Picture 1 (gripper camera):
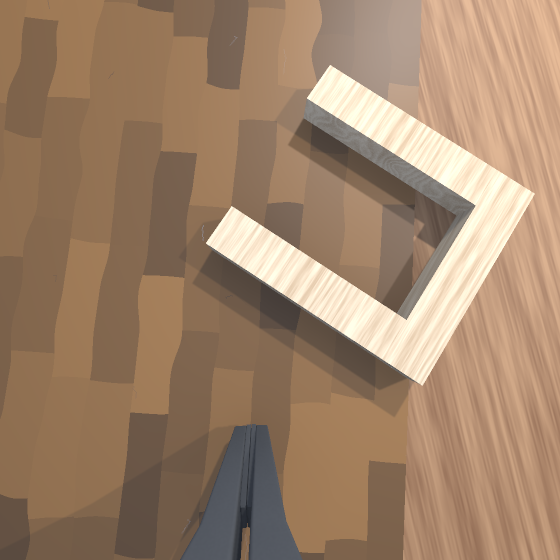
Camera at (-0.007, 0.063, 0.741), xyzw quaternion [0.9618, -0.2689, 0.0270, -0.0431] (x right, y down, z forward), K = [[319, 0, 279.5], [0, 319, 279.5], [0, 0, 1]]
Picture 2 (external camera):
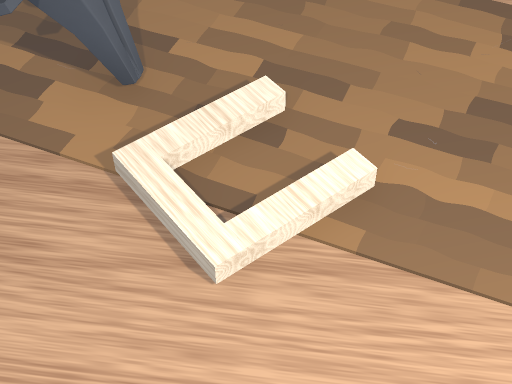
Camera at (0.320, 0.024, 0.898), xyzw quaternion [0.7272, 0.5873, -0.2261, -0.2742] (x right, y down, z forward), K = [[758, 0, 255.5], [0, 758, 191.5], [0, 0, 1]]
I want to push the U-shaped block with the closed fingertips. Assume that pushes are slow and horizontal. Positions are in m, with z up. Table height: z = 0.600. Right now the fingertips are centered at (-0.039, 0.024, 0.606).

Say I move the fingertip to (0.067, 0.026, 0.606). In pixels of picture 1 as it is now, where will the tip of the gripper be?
(460, 294)

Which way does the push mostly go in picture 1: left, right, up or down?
right

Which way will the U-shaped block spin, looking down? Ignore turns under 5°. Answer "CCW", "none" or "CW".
CCW
